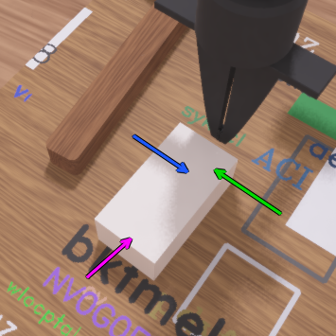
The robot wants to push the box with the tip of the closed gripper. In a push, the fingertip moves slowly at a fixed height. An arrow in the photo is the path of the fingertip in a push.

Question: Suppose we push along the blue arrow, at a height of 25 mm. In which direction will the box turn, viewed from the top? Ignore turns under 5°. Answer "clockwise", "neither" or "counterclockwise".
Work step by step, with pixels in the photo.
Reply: The push goes from (134, 136) to (186, 171).
In the photo, it goes mostly right.
The center of mass is at (167, 199).
The push's line passes above the center of mass.
Pushing right, above the center of mass, turns it clockwise.
Answer: clockwise
